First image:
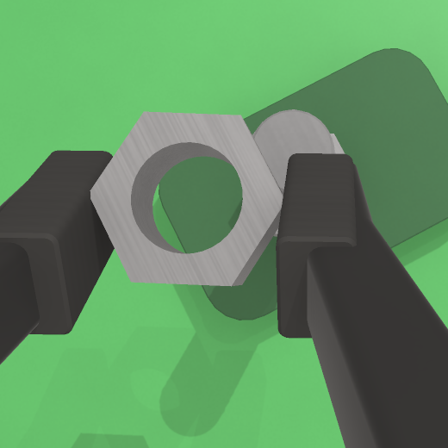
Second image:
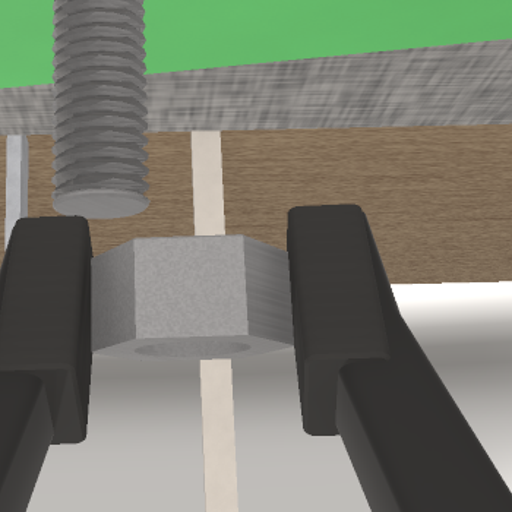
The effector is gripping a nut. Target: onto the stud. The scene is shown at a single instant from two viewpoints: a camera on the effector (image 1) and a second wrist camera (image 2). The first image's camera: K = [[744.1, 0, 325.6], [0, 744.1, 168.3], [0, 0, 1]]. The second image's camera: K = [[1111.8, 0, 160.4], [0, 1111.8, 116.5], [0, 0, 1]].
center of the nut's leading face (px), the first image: (202, 205)
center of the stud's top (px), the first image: (291, 150)
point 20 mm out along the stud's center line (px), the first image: (285, 128)
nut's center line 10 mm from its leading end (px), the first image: (191, 199)
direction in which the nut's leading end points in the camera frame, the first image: [0.01, 0.14, 0.99]
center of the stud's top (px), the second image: (100, 208)
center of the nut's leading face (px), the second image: (189, 255)
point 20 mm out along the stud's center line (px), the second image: (102, 334)
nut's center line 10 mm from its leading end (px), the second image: (191, 323)
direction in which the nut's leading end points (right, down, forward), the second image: [-0.03, -0.94, 0.33]
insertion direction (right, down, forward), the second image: [-0.03, -0.95, 0.33]
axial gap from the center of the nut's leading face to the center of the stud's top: 11 mm
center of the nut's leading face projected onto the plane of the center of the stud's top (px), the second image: (186, 185)
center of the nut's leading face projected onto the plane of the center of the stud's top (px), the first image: (212, 211)

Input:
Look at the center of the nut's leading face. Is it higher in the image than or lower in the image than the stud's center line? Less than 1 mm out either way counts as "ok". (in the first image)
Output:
lower

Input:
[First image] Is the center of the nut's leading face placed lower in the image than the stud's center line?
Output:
yes
